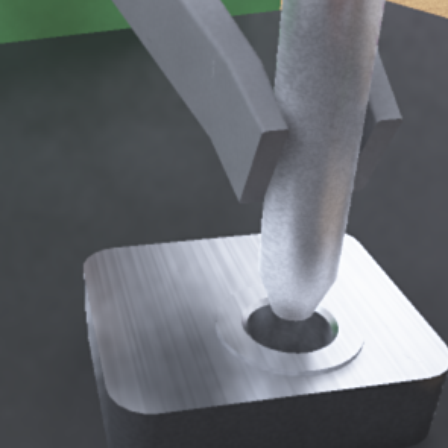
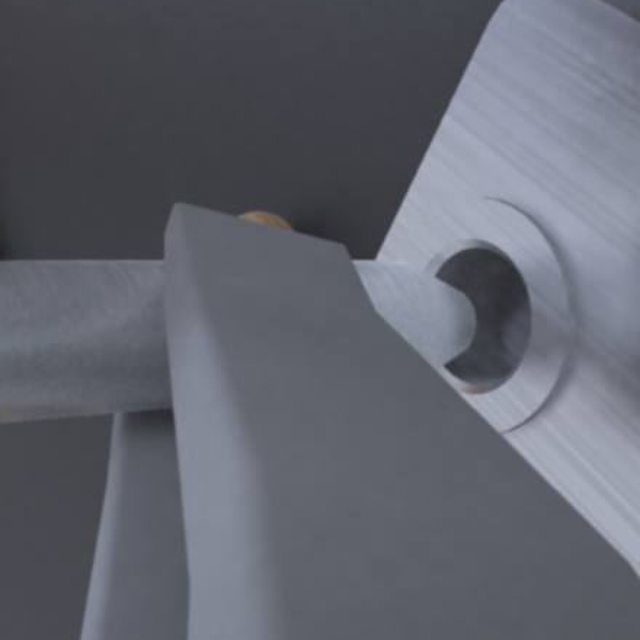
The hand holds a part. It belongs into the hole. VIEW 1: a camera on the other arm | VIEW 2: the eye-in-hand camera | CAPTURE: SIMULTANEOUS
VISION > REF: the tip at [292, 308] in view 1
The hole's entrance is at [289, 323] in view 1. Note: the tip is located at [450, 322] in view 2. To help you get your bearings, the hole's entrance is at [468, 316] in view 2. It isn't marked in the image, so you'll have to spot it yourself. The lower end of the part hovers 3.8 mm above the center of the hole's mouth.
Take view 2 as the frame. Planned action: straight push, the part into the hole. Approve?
Yes. It's lined up and straight, so push it straight in.
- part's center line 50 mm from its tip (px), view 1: [320, 96]
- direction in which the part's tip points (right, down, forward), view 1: [0.01, 0.82, 0.58]
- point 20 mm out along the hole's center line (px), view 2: [363, 321]
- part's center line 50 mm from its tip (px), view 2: [147, 335]
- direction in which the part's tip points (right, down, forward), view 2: [0.86, -0.03, 0.52]
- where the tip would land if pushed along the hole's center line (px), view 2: [469, 321]
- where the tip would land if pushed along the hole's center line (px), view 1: [290, 321]
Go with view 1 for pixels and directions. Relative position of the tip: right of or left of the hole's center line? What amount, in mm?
right, 0.2 mm
